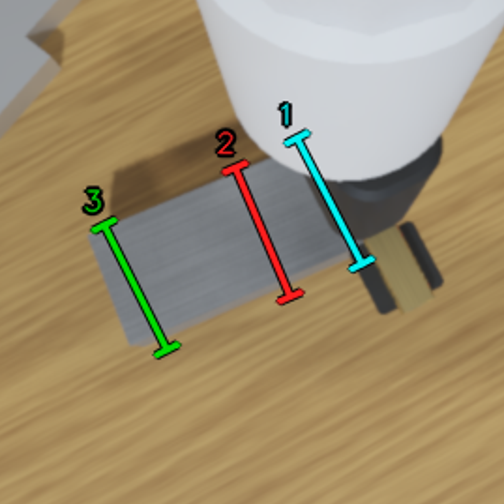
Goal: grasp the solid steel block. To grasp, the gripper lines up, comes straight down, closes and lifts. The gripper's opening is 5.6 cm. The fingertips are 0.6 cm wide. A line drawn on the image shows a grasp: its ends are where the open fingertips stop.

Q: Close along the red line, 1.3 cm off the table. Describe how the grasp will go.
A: It's held firmly, and lifts cleanly.
